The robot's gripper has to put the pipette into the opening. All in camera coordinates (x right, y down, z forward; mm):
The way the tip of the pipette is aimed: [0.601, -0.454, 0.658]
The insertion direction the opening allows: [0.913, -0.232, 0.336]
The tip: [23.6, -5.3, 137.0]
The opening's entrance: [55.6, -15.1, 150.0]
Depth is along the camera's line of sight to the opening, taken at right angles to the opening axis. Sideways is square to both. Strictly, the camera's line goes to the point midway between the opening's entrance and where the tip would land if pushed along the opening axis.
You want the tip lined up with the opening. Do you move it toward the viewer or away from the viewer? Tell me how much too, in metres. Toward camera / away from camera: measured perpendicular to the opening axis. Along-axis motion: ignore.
0.001 m away
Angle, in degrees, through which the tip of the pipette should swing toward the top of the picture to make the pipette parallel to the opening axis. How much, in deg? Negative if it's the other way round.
-17
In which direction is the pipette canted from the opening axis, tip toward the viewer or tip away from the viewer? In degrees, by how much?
24° away
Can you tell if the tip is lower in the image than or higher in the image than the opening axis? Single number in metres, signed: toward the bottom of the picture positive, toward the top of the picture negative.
0.002
